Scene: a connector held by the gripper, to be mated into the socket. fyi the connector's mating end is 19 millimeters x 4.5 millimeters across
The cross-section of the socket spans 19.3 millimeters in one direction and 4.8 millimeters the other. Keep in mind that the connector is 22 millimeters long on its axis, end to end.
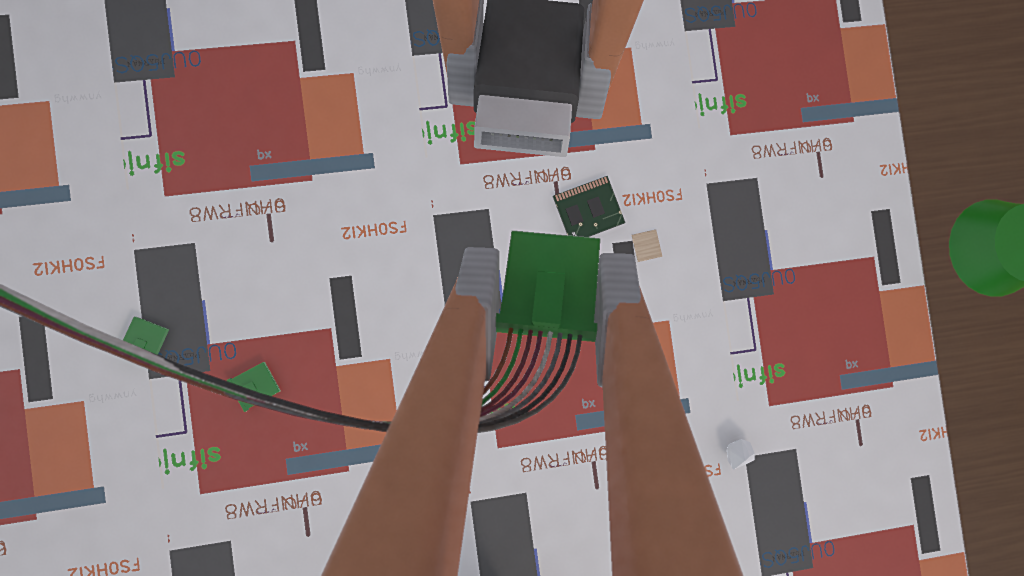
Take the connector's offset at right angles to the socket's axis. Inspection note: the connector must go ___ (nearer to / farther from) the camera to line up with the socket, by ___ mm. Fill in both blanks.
Farther from, 2.7 mm
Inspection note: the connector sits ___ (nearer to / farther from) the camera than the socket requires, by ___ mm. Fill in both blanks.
Nearer to, 2.7 mm
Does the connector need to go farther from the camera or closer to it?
Farther from the camera, by 2.7 mm.
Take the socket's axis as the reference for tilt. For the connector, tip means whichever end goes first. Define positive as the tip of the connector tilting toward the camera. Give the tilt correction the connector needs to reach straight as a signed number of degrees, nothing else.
-2
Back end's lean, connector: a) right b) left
b
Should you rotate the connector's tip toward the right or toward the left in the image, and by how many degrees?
Toward the left, 2°
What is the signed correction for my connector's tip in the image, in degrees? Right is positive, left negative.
-2°
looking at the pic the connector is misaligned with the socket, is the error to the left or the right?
to the right
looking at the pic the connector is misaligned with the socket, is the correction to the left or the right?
to the left
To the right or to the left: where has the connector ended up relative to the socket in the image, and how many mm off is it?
To the right, 9.7 mm
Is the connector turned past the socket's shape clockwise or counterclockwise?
counterclockwise
